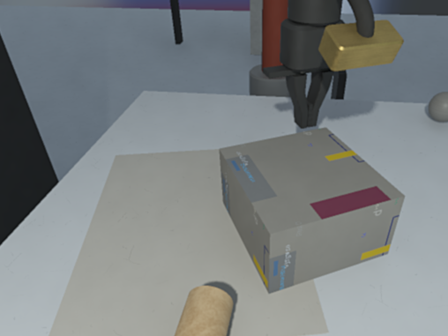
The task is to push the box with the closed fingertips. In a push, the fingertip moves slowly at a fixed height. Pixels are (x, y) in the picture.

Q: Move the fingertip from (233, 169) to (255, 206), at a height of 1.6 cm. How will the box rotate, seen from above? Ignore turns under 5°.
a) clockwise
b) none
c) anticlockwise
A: c
